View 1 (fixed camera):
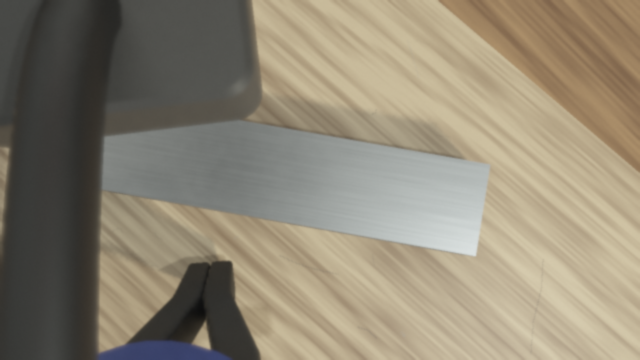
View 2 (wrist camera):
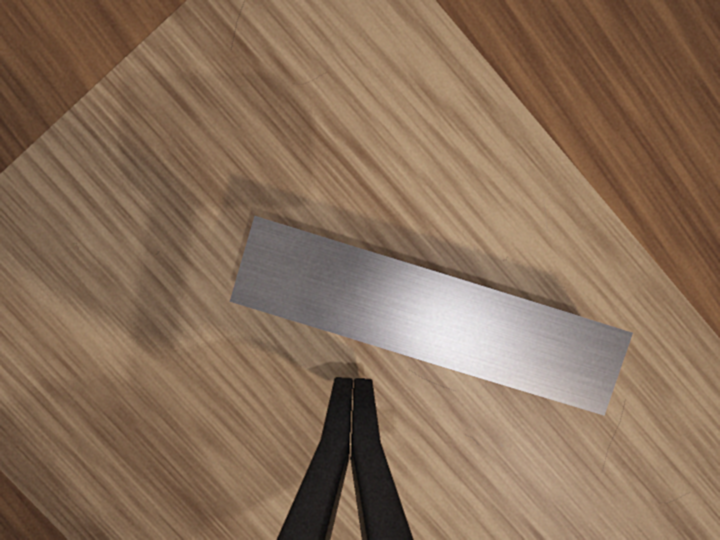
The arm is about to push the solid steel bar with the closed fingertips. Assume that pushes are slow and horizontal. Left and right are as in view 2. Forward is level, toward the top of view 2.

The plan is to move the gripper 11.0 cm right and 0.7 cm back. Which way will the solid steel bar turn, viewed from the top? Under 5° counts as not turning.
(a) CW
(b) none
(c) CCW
b

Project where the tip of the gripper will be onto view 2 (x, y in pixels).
[612, 405]

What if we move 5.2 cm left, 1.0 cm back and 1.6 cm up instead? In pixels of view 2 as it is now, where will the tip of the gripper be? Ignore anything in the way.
[209, 435]

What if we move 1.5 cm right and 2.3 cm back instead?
[388, 442]

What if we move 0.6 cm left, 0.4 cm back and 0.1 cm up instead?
[337, 400]
